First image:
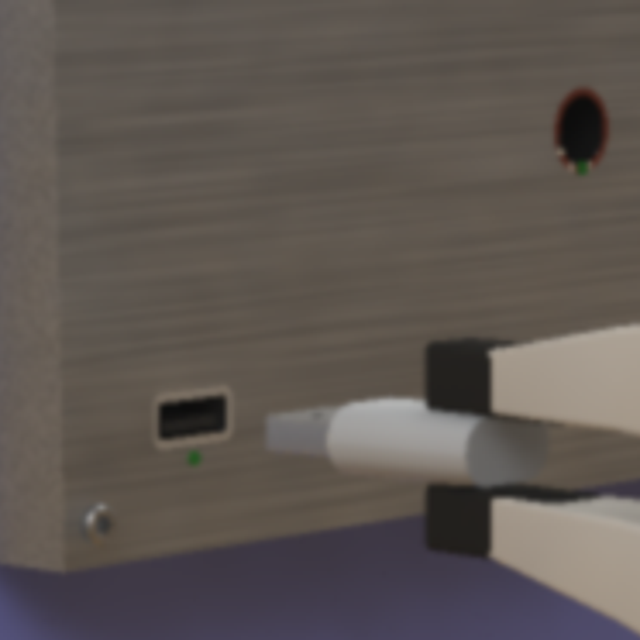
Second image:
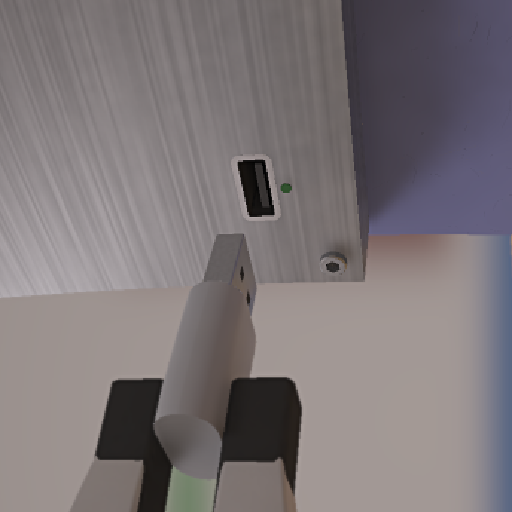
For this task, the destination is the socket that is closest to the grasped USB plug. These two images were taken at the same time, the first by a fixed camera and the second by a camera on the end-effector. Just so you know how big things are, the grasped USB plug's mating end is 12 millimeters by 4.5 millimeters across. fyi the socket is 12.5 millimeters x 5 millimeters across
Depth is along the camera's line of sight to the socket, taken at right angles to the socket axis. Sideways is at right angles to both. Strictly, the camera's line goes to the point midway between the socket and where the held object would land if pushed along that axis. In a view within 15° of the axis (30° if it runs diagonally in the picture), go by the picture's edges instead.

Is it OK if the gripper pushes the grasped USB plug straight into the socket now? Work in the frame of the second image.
Yes. It's lined up and straight, so slide it straight in.
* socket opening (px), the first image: (192, 417)
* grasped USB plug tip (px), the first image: (298, 428)
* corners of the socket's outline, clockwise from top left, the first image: (158, 402), (226, 393), (226, 432), (158, 441)
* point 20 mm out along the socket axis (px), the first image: (305, 428)
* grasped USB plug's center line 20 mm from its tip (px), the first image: (415, 440)
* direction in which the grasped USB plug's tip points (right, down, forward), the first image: [-0.68, -0.13, 0.72]
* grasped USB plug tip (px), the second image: (237, 261)
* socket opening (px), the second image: (256, 188)
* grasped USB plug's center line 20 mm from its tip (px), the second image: (213, 359)
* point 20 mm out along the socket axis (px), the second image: (235, 265)
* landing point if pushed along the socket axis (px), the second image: (257, 189)
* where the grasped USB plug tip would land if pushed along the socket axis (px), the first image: (191, 418)
